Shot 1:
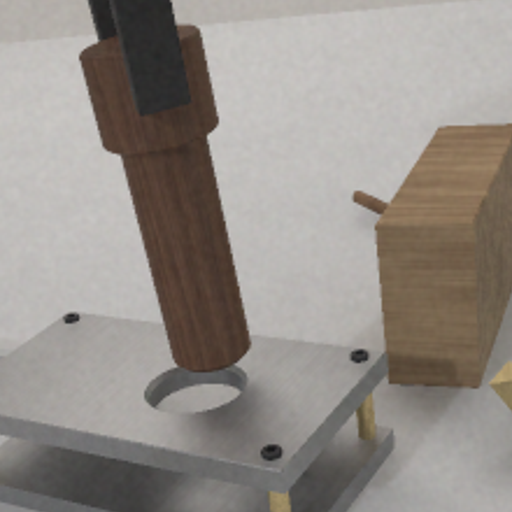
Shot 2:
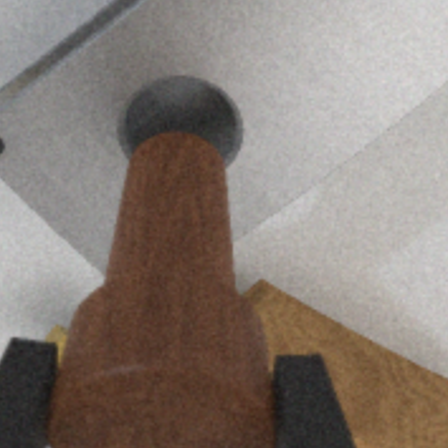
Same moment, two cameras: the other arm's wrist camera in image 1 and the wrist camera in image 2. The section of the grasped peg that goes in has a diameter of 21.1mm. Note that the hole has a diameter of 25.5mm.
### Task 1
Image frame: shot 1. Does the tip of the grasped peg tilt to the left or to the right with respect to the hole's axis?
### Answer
Right

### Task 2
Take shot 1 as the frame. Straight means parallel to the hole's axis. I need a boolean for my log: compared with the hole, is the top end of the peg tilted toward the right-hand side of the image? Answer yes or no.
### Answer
no

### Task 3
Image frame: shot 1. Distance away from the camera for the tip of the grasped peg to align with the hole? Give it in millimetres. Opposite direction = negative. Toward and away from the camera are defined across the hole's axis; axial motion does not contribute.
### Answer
-0.8
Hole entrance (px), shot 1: (195, 386)
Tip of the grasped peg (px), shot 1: (213, 356)
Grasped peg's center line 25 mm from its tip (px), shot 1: (193, 270)
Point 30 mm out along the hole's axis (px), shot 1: (175, 283)
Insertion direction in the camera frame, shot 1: [0.14, 0.85, 0.51]
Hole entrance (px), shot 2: (180, 132)
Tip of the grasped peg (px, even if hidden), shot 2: (176, 171)
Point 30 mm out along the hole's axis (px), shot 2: (174, 199)
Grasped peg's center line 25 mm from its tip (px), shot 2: (173, 227)
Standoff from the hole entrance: 7.4 mm
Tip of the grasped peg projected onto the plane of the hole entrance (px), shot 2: (177, 155)
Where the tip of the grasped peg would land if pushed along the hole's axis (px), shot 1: (217, 380)
